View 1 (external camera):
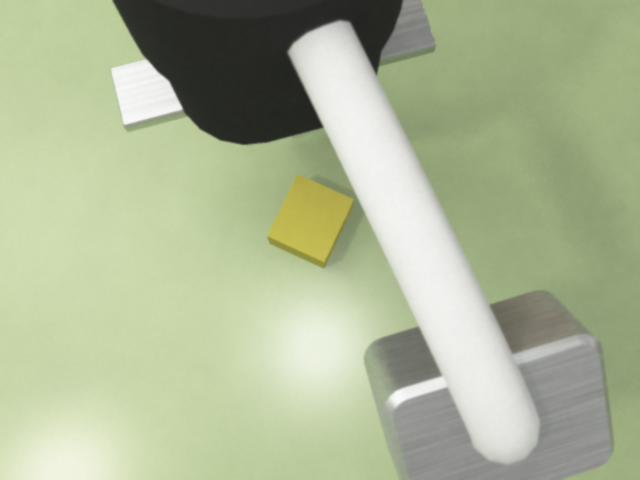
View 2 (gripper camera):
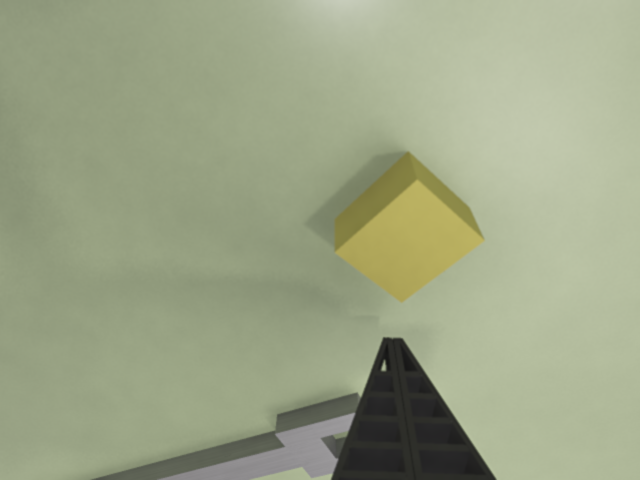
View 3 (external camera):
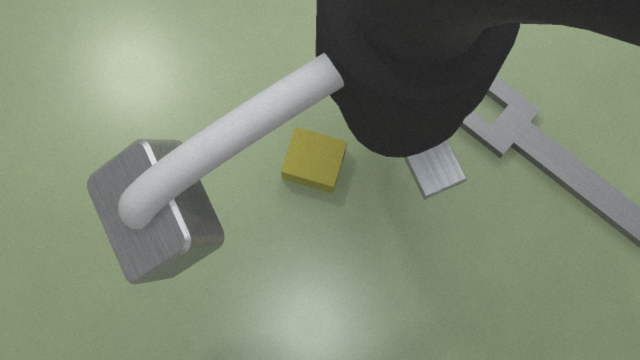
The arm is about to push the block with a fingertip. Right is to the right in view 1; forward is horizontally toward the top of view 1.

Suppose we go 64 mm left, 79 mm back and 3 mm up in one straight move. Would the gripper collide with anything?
No
